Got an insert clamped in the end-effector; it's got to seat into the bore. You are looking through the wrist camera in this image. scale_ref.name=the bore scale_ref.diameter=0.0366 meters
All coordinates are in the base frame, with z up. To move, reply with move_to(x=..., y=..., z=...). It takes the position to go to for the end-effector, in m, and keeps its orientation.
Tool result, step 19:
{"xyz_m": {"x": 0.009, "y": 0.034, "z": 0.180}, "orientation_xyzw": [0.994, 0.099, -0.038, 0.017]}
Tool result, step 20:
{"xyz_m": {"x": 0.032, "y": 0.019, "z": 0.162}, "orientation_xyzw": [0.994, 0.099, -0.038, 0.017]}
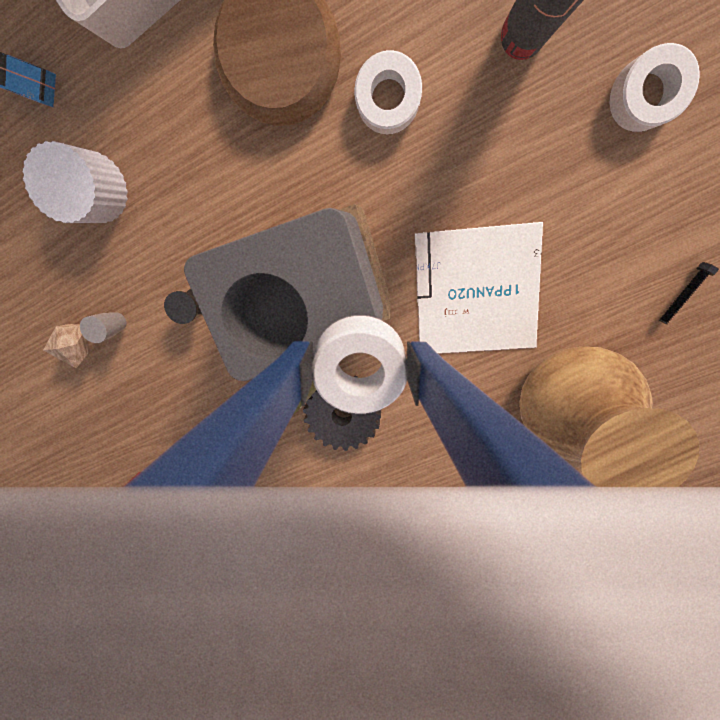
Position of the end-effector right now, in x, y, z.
{"x": 0.032, "y": 0.019, "z": 0.162}

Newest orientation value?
[0.994, 0.099, -0.038, 0.017]
